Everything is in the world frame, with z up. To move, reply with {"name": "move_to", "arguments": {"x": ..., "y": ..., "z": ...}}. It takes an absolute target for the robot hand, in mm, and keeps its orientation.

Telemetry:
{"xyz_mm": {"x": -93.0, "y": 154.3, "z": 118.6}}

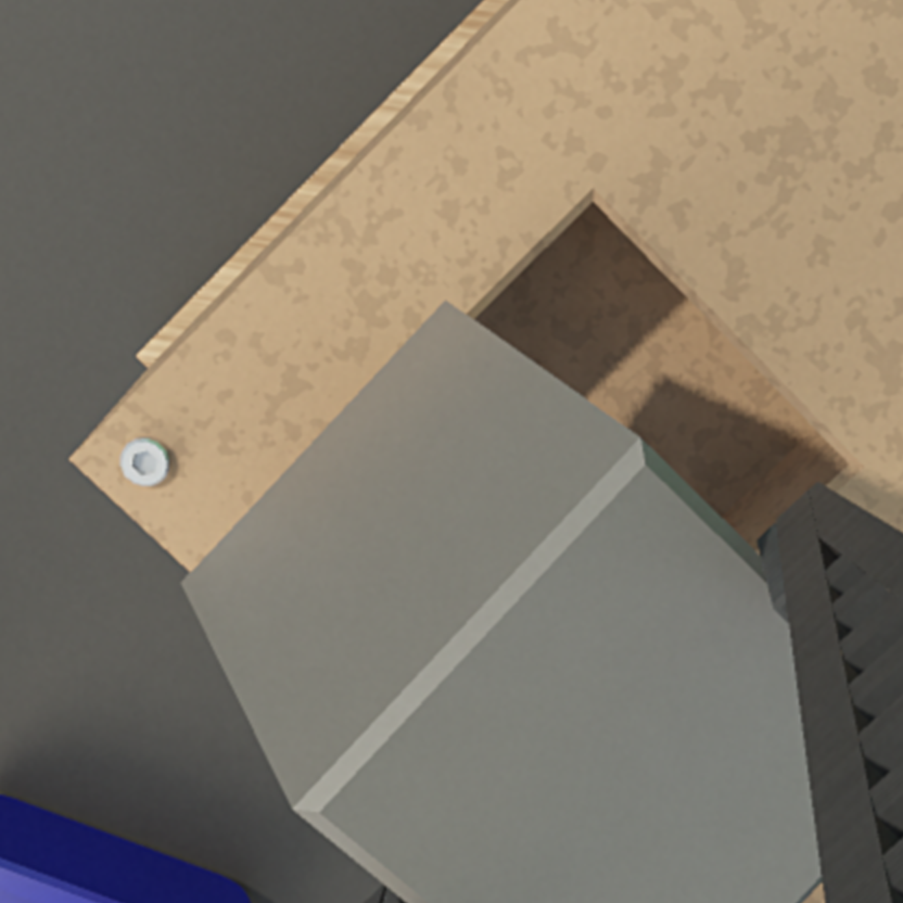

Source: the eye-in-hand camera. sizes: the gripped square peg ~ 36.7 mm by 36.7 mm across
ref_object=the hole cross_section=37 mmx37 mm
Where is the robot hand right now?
{"x": -93.0, "y": 154.3, "z": 118.6}
